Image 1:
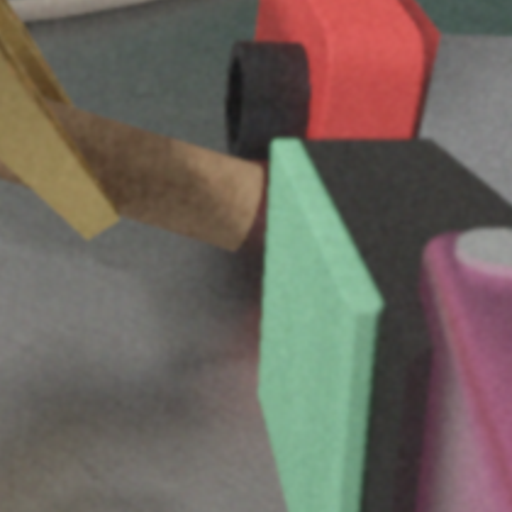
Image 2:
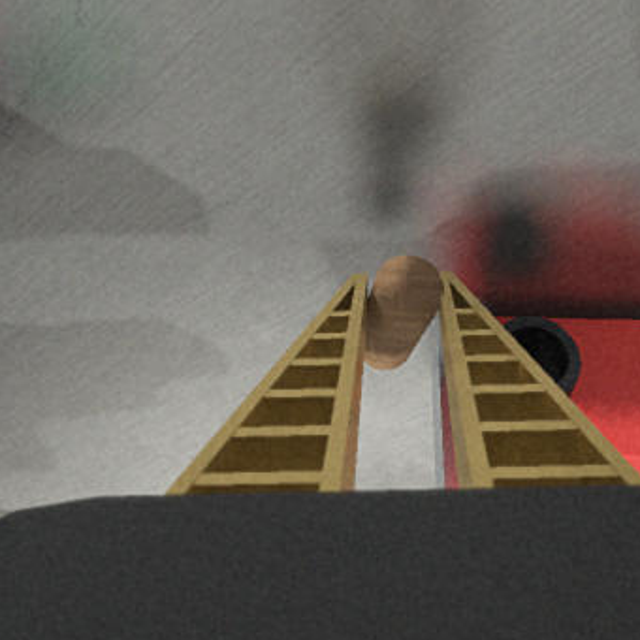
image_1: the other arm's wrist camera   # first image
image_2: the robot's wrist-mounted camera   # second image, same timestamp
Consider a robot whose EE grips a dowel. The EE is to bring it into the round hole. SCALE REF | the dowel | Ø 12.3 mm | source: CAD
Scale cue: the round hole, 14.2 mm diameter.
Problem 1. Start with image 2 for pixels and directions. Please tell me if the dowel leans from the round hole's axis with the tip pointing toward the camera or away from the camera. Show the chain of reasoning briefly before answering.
If it were straight, the dowel would be seen about 30° from end-on
It's seen about 16° from end-on
Its back end leans 30 - 16 = 14° toward the camera, so its tip points away from the camera
Answer: away
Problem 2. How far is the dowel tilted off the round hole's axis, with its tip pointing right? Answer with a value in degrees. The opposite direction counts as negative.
-8
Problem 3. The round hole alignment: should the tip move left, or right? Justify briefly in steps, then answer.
Tip at [384, 340], round hole at [535, 355]
Gap along the axis ≈ 3.1 mm
Pushed straight in, it lands at [383, 347]
Its miss has a component of 150.4 px left
Scale that way ≈ 4.76 px/mm
Offset = 150.4 / 4.76 = 31.6 mm
Answer: right
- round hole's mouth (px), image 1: [234, 100]
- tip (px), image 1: [245, 208]
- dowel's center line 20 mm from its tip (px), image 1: [108, 165]
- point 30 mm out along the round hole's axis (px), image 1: [48, 95]
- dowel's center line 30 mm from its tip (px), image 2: [405, 297]
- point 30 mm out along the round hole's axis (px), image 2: [562, 275]
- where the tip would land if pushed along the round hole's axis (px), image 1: [267, 208]
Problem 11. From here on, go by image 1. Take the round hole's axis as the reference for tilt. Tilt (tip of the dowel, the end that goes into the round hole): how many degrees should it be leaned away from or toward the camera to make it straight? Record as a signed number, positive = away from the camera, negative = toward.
-3°
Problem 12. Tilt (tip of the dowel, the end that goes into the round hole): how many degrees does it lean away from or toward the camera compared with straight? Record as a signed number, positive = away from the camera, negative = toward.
3°
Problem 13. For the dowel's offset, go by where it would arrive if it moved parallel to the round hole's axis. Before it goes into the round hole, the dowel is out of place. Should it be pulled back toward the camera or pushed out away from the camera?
Pushed out
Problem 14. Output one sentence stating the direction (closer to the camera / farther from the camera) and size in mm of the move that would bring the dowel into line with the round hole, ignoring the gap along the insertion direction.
Move it 28.1 mm farther from the camera.
